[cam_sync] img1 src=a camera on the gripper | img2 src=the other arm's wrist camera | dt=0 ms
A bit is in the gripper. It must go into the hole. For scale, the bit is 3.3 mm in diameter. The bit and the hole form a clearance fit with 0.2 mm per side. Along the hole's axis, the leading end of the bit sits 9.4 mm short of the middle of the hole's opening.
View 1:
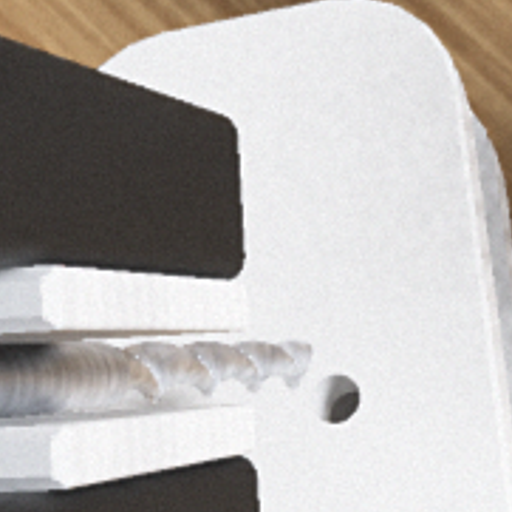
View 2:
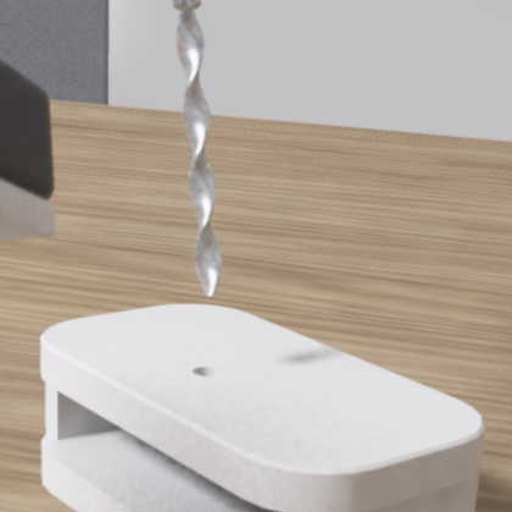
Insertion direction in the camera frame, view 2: [-0.05, 0.93, 0.38]
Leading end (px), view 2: (211, 295)
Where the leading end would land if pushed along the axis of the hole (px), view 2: (207, 371)
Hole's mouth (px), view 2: (207, 371)
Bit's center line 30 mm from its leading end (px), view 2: (189, 29)
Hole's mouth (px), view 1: (335, 398)
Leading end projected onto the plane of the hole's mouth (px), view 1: (335, 398)
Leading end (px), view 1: (298, 364)
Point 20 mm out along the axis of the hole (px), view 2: (214, 204)
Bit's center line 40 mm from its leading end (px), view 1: (33, 378)
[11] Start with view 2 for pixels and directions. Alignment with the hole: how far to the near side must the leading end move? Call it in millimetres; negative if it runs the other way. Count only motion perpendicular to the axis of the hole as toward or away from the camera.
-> 0
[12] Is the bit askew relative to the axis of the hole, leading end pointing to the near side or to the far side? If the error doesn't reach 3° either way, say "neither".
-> Near side
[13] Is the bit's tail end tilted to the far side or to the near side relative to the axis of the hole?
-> Far side
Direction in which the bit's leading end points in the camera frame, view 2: [0.08, 0.99, 0.13]
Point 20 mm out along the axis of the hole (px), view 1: (248, 318)
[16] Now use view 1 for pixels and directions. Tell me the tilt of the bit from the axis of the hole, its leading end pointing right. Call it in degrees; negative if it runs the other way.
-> 0.9
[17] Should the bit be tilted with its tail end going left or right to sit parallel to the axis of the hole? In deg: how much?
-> Right, 0.9°
